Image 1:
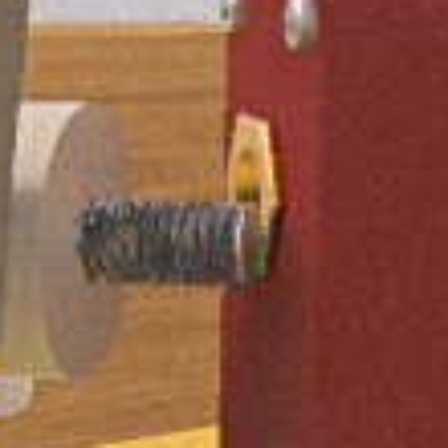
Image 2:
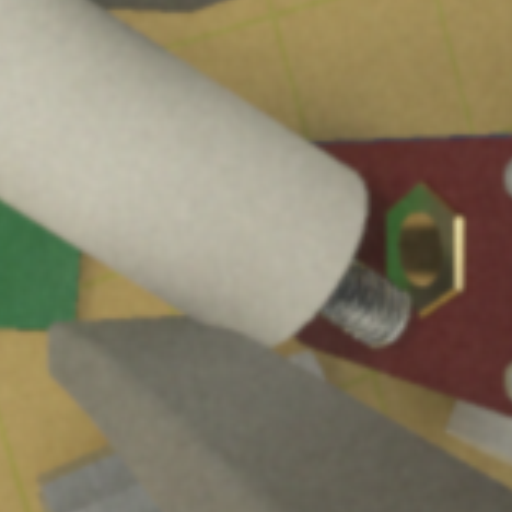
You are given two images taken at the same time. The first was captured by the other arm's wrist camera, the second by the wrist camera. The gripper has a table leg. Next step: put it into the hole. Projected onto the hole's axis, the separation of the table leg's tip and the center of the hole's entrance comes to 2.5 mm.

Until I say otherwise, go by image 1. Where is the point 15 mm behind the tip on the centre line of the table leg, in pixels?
(122,241)
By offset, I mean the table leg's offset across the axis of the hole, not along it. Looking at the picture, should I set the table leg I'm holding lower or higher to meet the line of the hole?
higher
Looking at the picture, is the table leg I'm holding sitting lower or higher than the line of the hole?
lower
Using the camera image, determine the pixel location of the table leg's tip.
(253,244)
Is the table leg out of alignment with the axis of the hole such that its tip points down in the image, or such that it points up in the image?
down
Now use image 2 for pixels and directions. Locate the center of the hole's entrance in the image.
(419,248)
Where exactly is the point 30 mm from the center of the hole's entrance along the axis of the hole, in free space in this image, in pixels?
(237,254)
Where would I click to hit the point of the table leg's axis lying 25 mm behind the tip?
(260,237)
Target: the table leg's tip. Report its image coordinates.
(388,319)
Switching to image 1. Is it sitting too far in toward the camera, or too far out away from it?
Too far in toward the camera
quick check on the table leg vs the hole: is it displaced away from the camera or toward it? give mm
toward the camera, 10.3 mm
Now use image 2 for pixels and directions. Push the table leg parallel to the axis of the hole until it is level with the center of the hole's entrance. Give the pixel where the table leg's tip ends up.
(402,318)
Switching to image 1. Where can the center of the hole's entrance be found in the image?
(248,192)
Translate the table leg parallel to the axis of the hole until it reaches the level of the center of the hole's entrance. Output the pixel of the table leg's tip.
(275,243)
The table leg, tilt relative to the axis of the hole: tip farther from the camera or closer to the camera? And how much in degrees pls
31.1° closer
